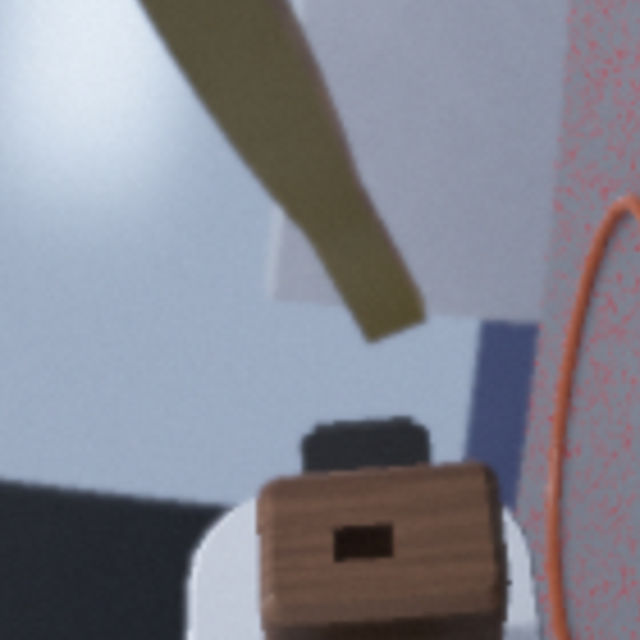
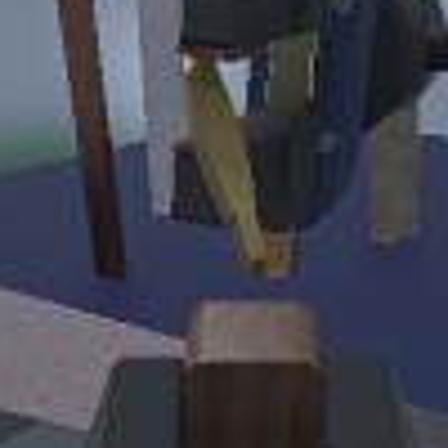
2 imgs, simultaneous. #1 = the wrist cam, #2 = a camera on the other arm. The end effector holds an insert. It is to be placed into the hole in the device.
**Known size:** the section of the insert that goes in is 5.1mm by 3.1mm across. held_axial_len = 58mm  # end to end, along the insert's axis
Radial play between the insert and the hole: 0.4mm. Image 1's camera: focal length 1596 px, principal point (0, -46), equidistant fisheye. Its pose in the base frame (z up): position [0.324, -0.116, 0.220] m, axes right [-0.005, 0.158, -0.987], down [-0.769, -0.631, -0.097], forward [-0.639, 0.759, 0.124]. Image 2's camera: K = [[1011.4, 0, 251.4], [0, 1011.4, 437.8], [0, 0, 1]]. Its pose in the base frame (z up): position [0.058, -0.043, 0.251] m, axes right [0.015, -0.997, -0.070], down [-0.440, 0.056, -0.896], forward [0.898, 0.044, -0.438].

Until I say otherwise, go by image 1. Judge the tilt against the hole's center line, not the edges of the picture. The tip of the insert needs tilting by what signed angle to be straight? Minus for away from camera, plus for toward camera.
-13°

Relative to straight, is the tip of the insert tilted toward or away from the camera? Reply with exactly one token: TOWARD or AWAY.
TOWARD

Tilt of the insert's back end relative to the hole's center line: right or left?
Left

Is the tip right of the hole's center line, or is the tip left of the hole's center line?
Right

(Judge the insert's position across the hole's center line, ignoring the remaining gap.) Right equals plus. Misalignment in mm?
3.2 mm
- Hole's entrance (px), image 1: (363, 542)
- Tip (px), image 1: (396, 322)
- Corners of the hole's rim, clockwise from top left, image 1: (332, 527), (392, 523), (395, 557), (333, 562)
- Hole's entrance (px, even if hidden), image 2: (257, 361)
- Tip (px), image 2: (257, 268)
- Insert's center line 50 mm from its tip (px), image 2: (198, 76)
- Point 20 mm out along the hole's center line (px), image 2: (257, 292)
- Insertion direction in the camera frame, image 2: [0.00, 0.60, -0.80]
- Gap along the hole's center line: 34.5 mm
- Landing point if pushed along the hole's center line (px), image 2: (258, 381)
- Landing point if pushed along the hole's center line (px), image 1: (397, 541)

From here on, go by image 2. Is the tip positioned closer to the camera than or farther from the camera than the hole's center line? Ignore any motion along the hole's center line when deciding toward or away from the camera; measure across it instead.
Farther

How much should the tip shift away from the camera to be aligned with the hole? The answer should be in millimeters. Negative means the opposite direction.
-3.2
